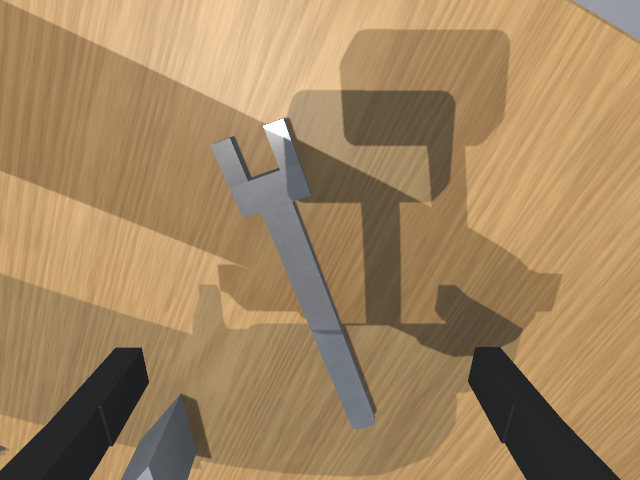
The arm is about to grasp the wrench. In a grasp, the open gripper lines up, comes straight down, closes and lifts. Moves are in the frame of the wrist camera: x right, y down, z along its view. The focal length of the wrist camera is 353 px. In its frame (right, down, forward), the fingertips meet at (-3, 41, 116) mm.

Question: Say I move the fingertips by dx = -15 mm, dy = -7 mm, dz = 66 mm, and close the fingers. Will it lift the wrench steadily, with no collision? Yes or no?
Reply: Yes
